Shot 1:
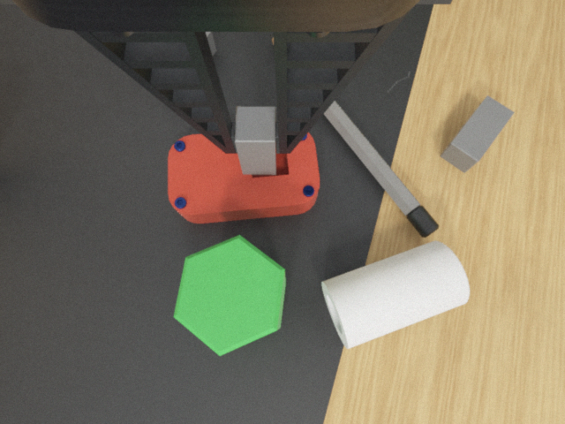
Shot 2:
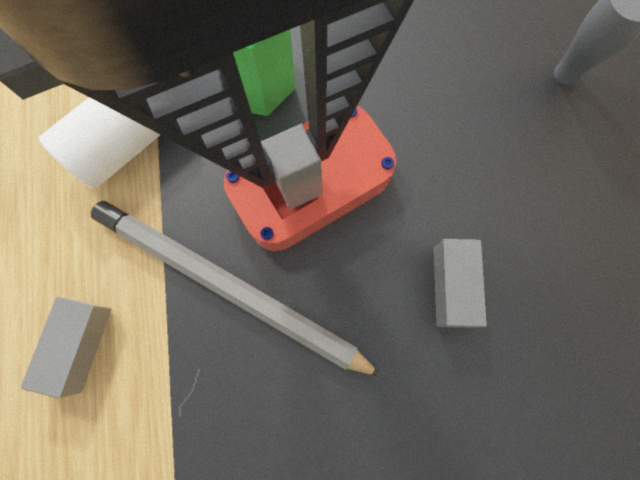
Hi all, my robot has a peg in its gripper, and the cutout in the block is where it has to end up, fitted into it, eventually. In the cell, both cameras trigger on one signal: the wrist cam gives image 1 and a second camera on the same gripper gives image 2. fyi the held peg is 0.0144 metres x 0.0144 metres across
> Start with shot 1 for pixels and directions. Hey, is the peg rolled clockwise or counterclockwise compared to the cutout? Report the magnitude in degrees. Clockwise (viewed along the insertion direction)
6 degrees clockwise
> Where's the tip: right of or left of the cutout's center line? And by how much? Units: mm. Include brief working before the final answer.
Tip at (259, 159), cutout at (269, 159)
Gap along the axis ≈ 0.4 mm
Pushed straight in, it lands at (259, 160)
Its miss has a component of 9.3 px left
Scale that way ≈ 2.25 px/mm
Offset = 9.3 / 2.25 = 4.1 mm
Final answer: 4.1 mm left
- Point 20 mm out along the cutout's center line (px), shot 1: (266, 138)
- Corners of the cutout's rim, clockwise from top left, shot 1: (249, 144), (285, 141), (289, 174), (251, 178)
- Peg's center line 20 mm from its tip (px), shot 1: (257, 139)
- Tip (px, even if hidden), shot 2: (298, 186)
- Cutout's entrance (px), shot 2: (289, 192)
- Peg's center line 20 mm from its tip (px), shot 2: (294, 166)
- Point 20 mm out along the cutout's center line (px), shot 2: (285, 172)
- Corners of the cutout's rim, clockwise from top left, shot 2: (260, 185), (296, 165), (318, 198), (281, 220)
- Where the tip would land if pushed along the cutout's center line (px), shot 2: (298, 186)
